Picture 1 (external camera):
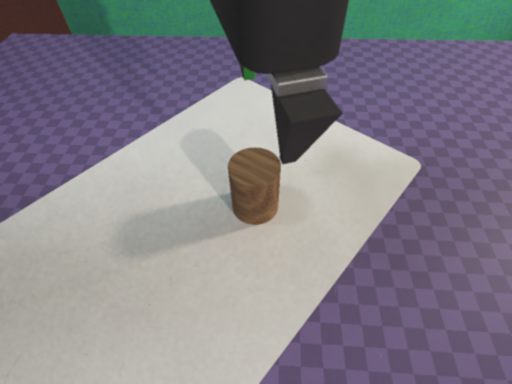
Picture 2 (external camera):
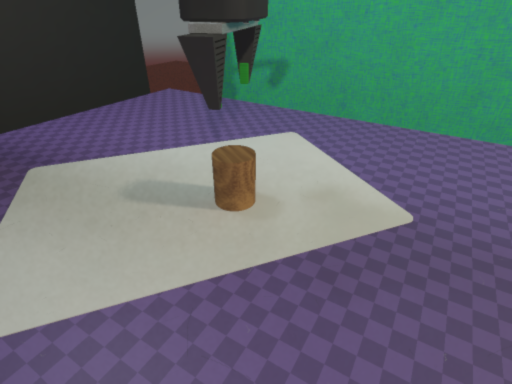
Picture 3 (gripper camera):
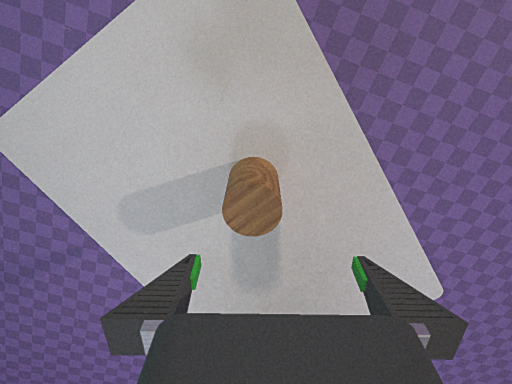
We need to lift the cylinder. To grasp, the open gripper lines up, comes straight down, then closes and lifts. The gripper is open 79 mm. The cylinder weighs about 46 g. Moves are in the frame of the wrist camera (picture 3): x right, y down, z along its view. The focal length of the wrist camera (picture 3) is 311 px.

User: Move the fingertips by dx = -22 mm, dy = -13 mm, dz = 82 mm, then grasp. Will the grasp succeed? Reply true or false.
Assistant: false

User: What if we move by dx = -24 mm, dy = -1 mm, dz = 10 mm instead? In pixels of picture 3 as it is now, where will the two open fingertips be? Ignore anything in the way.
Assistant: [161, 253] and [303, 255]

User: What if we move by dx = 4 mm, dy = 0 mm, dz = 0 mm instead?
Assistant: [209, 260] and [360, 261]

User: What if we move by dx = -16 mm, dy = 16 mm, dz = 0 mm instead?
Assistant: [170, 290] and [320, 292]

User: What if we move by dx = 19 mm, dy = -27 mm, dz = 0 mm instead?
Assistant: [237, 208] and [388, 209]

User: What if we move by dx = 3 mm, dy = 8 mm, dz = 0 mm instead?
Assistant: [206, 275] and [357, 277]

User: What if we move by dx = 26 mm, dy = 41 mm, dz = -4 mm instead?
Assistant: [250, 342] and [405, 344]

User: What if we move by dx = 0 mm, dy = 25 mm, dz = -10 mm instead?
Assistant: [197, 314] and [358, 316]

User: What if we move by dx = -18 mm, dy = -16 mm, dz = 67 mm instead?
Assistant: [192, 218] and [299, 219]
